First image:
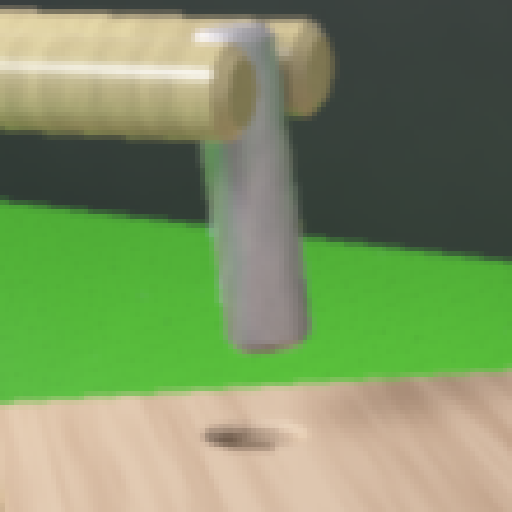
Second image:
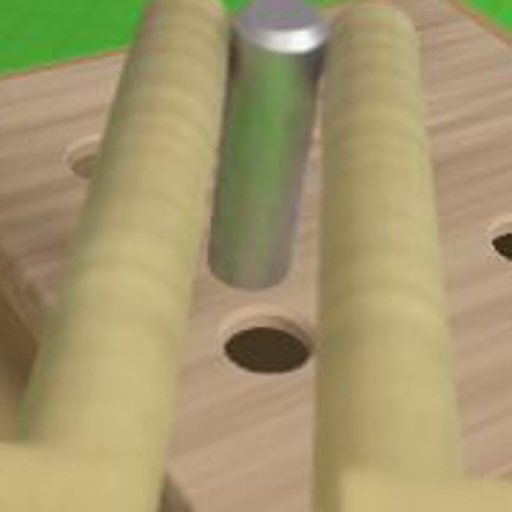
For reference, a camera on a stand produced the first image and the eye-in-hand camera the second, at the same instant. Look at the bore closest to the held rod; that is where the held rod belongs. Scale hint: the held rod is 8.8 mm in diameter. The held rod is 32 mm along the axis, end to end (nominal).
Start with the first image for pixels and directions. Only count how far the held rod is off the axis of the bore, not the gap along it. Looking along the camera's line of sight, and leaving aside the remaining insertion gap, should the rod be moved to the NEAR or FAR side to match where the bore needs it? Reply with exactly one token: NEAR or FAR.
NEAR
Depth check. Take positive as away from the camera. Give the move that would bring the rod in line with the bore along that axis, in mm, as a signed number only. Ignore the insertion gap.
-2.2
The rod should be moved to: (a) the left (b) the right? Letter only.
a
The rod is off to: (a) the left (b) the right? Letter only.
b
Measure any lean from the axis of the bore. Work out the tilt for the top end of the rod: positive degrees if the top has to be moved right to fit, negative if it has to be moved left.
+6.0°
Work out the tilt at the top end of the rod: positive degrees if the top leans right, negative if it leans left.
-6.0°
